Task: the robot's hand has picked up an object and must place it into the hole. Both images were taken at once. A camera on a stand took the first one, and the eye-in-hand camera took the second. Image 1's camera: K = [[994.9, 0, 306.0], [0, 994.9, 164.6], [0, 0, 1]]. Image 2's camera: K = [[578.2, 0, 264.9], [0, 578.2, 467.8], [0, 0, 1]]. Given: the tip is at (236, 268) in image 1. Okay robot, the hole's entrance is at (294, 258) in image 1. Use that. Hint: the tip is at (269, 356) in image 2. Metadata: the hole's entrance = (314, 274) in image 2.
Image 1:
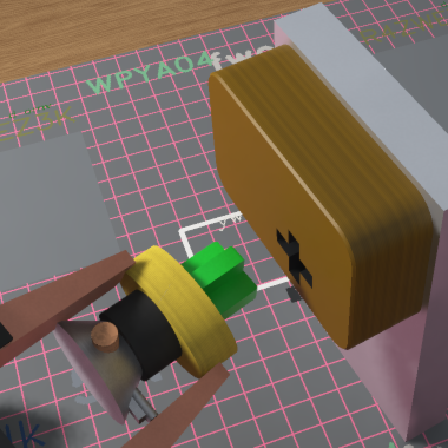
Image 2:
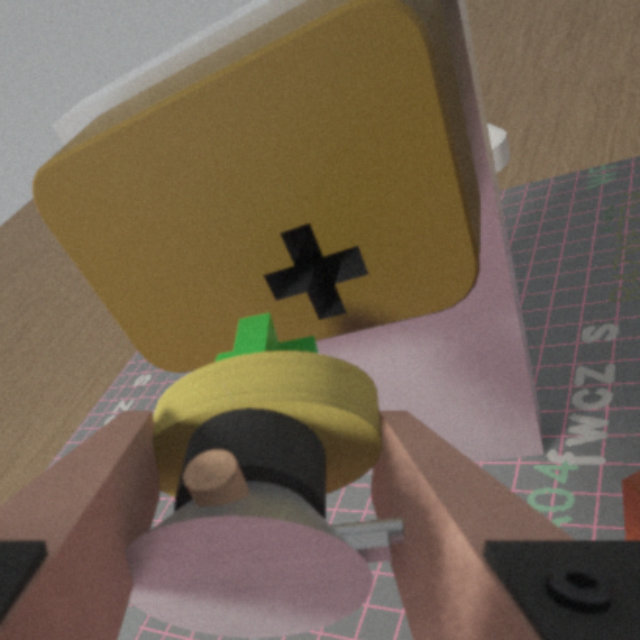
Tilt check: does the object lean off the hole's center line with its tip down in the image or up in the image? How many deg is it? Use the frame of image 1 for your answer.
9° up

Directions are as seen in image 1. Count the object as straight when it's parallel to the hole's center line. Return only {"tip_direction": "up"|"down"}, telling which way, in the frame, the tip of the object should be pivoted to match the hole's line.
{"tip_direction": "down"}

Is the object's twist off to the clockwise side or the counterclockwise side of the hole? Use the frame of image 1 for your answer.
clockwise

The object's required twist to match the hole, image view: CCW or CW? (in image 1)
CCW

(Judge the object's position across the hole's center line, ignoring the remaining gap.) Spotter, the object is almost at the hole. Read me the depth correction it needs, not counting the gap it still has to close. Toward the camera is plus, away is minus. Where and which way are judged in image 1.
+12 mm

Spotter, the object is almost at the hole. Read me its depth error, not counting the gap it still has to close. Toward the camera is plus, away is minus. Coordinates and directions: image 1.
-12 mm

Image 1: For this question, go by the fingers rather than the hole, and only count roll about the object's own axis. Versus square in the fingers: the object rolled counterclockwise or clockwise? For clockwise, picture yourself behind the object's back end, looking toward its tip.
Counterclockwise

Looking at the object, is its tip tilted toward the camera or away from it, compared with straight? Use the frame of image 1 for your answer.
away

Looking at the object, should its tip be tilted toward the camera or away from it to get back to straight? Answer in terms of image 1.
toward
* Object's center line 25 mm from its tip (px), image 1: (172, 312)
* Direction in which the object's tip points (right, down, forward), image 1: [0.75, -0.50, 0.43]
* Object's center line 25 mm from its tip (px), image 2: (259, 437)
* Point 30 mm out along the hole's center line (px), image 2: (283, 366)
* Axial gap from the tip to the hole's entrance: 15 mm
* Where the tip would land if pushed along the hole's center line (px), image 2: (284, 315)
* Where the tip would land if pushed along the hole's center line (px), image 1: (277, 248)

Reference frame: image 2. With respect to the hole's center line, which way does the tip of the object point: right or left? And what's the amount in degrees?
8° left

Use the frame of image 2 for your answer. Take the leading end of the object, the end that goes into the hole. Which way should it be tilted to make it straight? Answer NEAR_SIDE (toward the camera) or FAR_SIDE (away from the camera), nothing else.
NEAR_SIDE

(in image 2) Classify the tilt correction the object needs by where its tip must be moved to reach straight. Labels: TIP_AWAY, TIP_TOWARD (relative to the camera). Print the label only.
TIP_TOWARD
